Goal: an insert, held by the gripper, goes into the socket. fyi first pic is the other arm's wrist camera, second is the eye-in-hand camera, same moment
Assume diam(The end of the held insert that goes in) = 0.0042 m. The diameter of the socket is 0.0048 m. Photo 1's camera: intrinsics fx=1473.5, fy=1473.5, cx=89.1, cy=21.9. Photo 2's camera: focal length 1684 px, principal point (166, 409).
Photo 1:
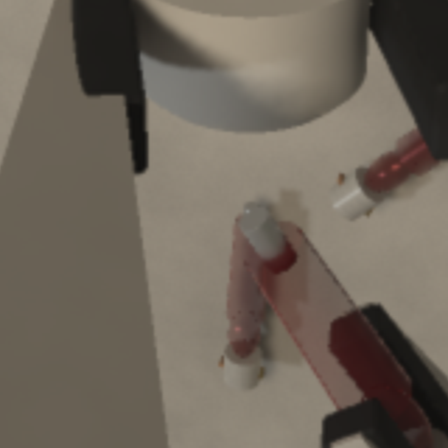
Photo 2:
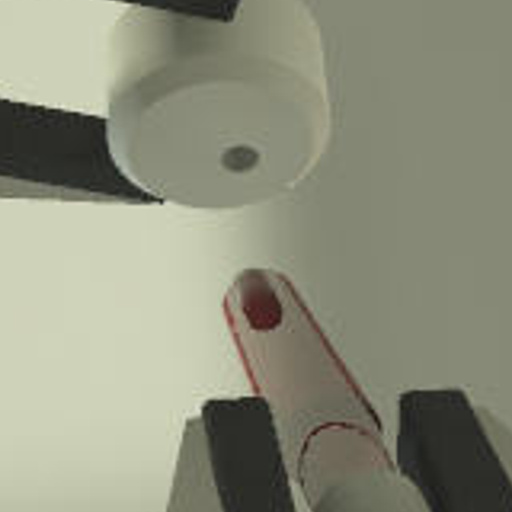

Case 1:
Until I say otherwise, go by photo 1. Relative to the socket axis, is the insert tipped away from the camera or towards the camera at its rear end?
away
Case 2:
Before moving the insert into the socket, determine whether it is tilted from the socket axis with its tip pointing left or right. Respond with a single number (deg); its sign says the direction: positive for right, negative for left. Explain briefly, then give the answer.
Tip at (253, 218)
30 mm back along its center line: (354, 366)
If it were straight, that would be at (251, 396)
The difference has a component of 102.3 px right
At about 7.36 px/mm, that's 102.3 / 7.36 = 13.9 mm
Its rear end leans asin(13.9 / 30) = 28° that way, so its tip points left
Answer: -28
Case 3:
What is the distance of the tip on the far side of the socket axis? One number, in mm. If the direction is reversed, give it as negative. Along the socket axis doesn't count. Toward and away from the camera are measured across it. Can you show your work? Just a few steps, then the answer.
Photo 1: tip at (253, 218), socket at (232, 68)
Photo 2: tip at (249, 283), socket at (240, 159)
Let g be the gap along the axis, d the offset away from photo 1's camera, and s the offset to the right in photo 1
s ≈ 2.8 mm
In photo 1 it looks 19.2 mm out along the axis: 0.86 g - 0.5 d = 19.2
In photo 2 it looks 0.0 mm across the axis (right is positive): 0.98 d + 0.19 s = 0.0
Solving: g = 22.0 mm, d = -0.5 mm
Answer: -0.5
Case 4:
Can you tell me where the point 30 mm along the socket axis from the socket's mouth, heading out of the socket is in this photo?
(231, 266)
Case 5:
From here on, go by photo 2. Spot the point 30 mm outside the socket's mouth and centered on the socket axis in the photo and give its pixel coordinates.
(255, 354)
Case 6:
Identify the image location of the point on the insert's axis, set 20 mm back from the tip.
(289, 362)
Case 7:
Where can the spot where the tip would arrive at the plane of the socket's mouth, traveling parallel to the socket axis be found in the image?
(238, 143)
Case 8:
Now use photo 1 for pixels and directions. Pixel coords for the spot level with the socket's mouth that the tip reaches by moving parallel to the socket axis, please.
(255, 70)
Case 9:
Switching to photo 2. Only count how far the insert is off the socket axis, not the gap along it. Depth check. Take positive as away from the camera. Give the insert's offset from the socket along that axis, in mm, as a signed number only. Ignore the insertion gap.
-2.9
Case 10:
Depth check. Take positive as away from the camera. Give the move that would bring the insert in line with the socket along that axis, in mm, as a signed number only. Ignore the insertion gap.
+2.9
